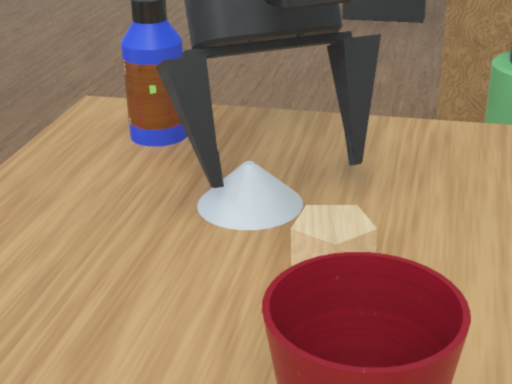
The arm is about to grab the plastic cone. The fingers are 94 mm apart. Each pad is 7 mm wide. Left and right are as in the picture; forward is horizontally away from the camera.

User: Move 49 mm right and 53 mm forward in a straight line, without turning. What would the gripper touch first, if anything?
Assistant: The plastic cone
